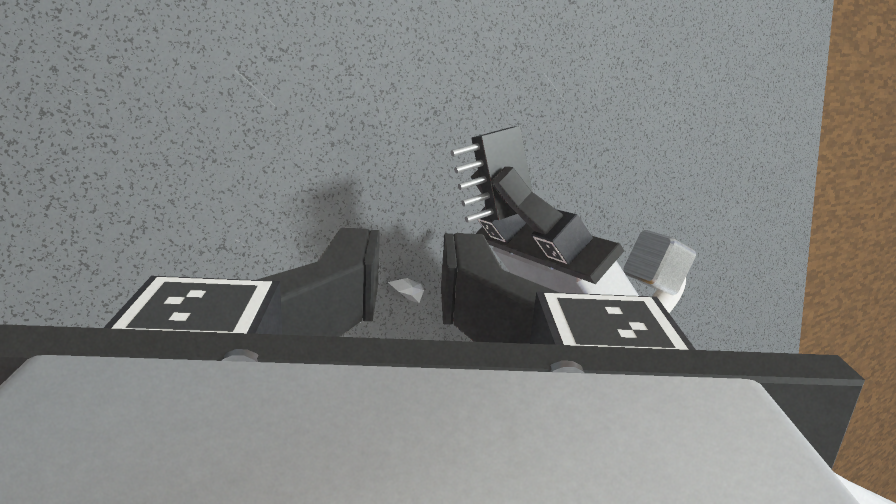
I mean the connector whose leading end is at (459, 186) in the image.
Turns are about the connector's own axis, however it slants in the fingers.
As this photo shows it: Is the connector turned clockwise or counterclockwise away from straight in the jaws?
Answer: Counterclockwise
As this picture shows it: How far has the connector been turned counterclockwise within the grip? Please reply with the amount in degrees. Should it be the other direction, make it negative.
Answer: 6.7
